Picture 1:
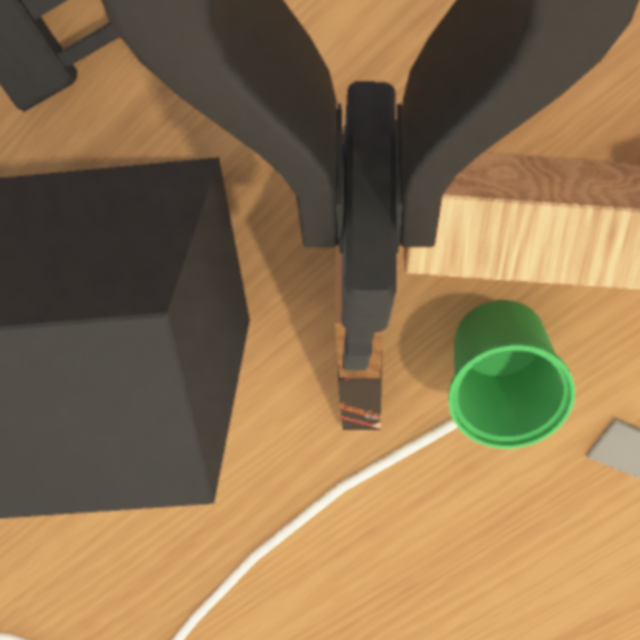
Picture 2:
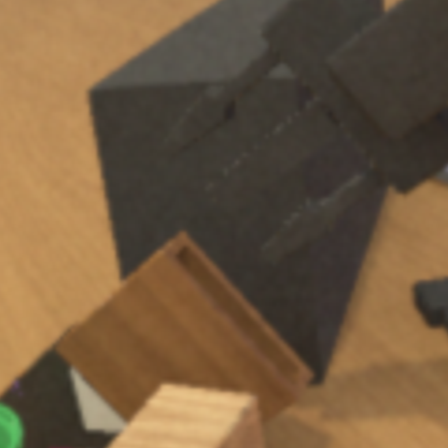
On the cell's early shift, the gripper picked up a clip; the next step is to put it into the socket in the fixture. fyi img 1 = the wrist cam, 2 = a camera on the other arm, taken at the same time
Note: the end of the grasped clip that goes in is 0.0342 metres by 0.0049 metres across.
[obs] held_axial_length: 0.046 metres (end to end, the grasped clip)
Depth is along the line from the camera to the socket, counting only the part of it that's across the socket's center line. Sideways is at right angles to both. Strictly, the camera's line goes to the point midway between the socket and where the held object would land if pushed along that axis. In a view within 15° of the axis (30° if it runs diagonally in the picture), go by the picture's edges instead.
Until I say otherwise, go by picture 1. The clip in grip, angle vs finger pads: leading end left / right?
left
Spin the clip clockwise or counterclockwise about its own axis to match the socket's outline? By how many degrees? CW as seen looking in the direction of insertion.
0 degrees
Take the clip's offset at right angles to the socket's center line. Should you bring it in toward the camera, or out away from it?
Out away from it
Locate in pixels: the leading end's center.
(355, 297)
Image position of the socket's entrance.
(359, 239)
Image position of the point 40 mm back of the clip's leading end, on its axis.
(369, 200)
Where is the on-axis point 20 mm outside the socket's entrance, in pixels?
(358, 194)
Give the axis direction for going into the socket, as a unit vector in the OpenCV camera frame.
[0.01, 0.29, 0.96]
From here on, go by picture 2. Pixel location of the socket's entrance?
(240, 315)
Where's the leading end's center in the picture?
(221, 199)
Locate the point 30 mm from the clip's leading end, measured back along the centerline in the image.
(335, 107)
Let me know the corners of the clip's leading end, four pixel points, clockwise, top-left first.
(160, 143), (172, 133), (280, 253), (271, 265)
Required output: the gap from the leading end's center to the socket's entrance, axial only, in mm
14.2 mm
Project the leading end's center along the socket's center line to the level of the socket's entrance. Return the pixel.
(173, 240)
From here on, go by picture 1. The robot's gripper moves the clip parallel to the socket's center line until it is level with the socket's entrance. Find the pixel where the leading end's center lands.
(356, 323)
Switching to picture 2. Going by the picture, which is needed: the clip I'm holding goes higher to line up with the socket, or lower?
lower
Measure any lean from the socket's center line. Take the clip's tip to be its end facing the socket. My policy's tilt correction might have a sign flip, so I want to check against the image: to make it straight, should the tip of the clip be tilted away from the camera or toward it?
The tip should be tilted toward the camera.
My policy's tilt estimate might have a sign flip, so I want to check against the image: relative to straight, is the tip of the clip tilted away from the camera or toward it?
The tip is tilted away from the camera.
